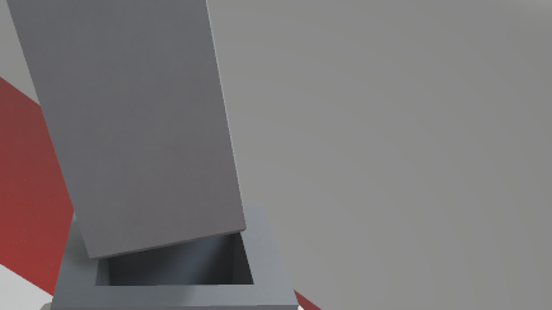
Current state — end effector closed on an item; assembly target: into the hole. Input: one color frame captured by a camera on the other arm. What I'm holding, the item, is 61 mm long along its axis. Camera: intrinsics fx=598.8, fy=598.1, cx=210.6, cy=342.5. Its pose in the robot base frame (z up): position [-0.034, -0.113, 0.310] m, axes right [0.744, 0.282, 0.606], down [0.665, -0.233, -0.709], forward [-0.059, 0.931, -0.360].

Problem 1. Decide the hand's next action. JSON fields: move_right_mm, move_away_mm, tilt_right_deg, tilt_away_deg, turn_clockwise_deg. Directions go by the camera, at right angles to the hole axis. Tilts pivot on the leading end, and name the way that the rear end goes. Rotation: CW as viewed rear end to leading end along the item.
{"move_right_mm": 0.1, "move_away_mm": -1.2, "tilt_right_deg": 13, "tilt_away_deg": -8, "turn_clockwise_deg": -4}
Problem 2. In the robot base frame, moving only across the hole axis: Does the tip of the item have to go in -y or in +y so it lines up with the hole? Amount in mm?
-y, 1.0 mm
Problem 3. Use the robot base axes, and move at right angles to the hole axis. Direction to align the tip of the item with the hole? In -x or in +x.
+x
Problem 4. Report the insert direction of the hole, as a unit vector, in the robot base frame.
[0.47, 0.36, -0.81]
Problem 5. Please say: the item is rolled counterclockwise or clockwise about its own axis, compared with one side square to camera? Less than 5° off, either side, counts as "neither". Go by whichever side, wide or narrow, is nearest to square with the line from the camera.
Clockwise
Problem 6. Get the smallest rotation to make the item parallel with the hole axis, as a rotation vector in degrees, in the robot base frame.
[-1, 14, 6]
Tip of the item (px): [172, 221]
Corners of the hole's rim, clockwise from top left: [104, 217], [236, 217], [254, 284], [94, 286]
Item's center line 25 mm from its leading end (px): [122, 14]
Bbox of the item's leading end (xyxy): [95, 189, 243, 260]
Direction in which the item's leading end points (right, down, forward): [0.20, 0.85, 0.49]
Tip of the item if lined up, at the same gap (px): [173, 225]
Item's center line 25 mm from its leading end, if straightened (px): [171, 12]
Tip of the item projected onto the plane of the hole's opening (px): [172, 243]
